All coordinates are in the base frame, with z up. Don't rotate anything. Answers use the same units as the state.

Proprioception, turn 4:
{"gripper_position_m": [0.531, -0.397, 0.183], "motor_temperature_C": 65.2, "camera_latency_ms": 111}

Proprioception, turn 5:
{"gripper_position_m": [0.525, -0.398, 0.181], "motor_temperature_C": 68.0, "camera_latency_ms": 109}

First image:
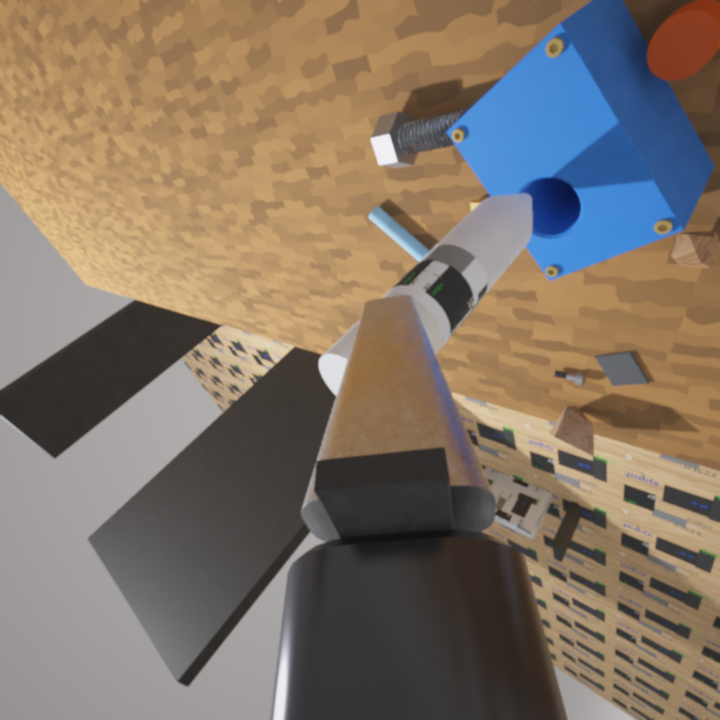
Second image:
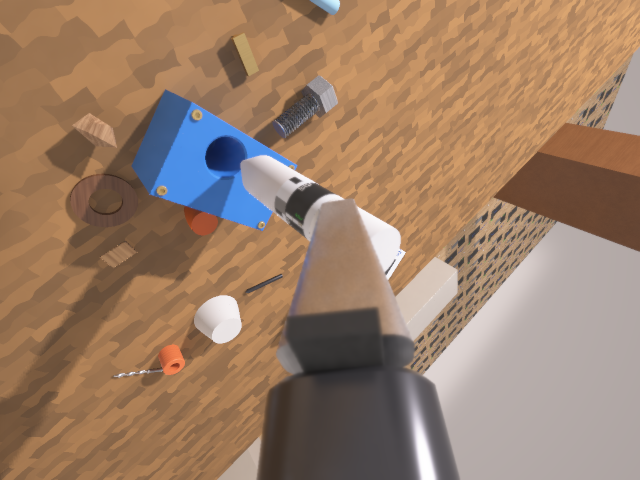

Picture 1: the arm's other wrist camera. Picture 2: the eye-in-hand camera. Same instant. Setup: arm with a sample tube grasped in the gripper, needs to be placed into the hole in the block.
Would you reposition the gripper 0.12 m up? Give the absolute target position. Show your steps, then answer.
Now at [0.525, -0.398, 0.181]
Move by [0.000, 0.000, 0.120]
x: 0.525 + 0.000 = 0.525
y: -0.398 + 0.000 = -0.398
z: 0.181 + 0.120 = 0.301
Final answer: [0.525, -0.398, 0.301]

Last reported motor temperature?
68.0 C
